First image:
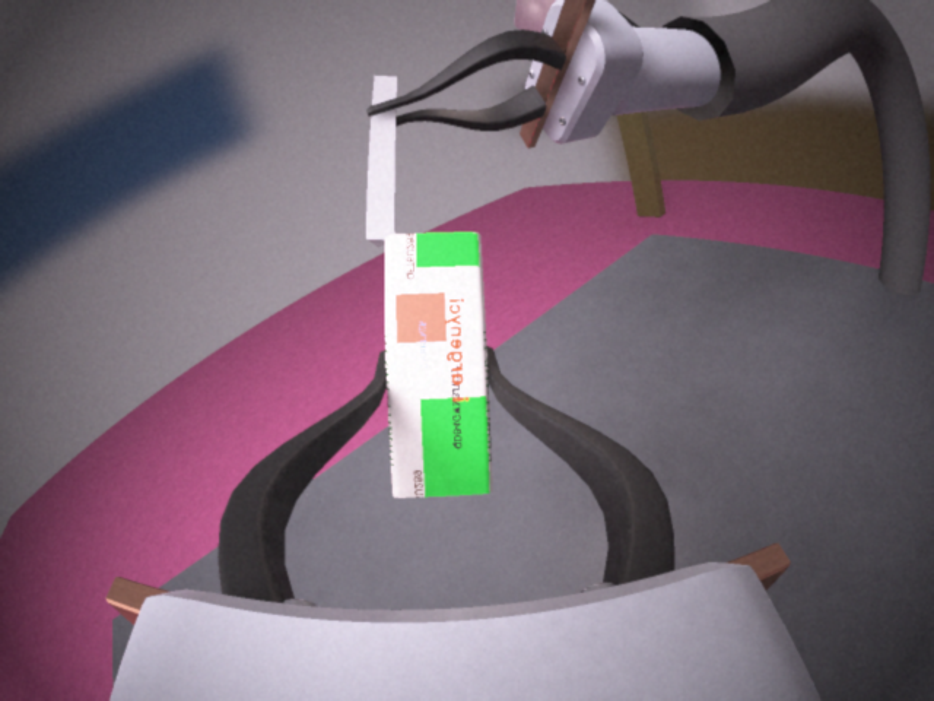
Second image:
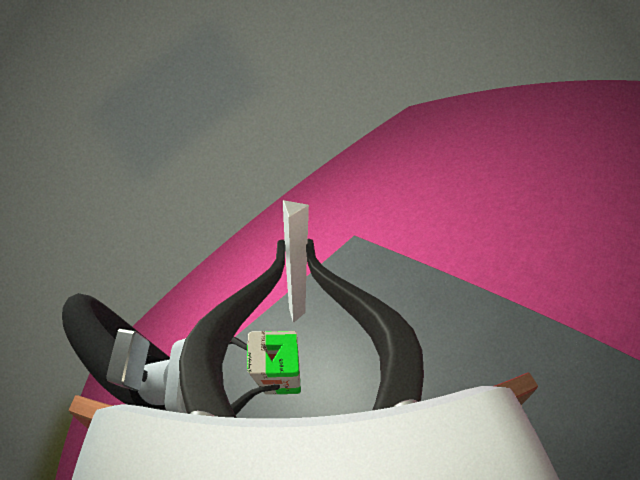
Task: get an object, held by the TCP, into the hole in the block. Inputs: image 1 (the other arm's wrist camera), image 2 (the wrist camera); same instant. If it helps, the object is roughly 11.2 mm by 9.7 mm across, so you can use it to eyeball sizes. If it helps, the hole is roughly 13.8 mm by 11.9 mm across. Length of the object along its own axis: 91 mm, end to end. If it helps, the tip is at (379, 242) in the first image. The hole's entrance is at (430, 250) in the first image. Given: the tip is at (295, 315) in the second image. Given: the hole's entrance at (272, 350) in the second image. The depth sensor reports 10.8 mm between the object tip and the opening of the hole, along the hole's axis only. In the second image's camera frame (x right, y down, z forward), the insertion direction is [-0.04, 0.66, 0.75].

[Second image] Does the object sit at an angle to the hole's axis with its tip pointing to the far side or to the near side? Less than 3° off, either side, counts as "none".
none
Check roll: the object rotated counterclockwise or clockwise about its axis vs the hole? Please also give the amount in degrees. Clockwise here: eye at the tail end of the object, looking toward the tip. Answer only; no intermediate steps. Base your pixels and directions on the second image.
clockwise, 18°
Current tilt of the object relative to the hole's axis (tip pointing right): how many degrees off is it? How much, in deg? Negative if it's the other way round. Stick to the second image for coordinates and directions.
-1
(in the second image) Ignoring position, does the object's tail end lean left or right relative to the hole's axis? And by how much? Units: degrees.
right, 1°
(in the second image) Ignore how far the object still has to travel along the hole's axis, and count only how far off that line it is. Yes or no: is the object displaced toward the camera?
No
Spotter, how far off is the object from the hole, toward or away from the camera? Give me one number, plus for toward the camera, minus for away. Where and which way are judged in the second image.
-17.8 mm
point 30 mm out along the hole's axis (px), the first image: (429, 177)
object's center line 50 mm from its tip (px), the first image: (381, 142)
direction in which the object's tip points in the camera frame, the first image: [0.06, 0.99, -0.09]
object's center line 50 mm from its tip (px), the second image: (294, 269)
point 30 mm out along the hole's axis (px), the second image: (266, 332)
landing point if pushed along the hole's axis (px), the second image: (296, 322)
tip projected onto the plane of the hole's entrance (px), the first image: (379, 268)
